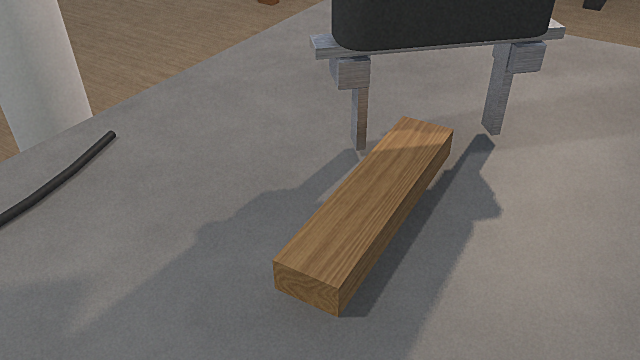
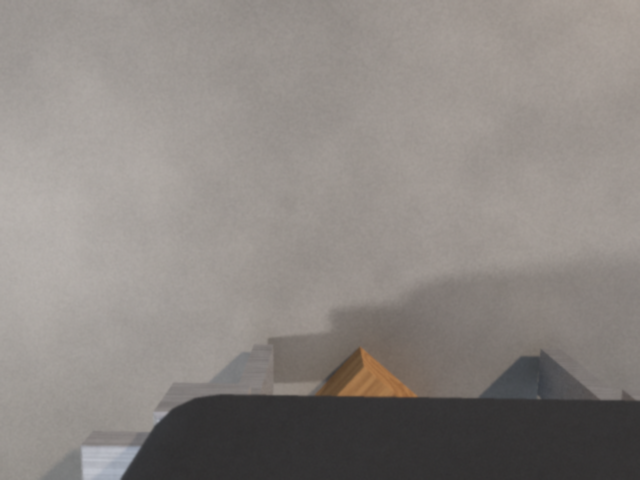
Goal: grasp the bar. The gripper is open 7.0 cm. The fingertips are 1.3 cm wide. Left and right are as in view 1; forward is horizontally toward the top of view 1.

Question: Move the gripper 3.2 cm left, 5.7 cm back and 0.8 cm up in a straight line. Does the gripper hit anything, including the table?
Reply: No.
